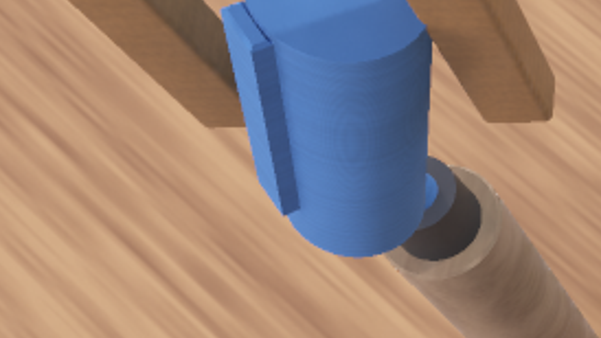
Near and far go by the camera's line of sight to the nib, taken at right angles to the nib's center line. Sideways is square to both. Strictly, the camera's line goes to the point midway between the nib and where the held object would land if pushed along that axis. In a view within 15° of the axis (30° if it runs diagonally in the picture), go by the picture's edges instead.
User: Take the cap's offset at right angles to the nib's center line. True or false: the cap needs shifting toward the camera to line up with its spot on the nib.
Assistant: False
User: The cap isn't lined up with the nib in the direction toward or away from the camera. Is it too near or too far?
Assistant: Too near
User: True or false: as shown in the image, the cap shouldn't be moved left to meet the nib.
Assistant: True
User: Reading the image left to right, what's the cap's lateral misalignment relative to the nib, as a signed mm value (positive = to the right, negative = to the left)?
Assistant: -7.4 mm
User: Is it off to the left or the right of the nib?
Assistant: left
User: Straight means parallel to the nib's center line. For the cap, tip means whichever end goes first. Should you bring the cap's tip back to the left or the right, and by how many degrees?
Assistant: The right, 16°
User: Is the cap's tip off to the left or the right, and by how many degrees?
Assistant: The left, 16°
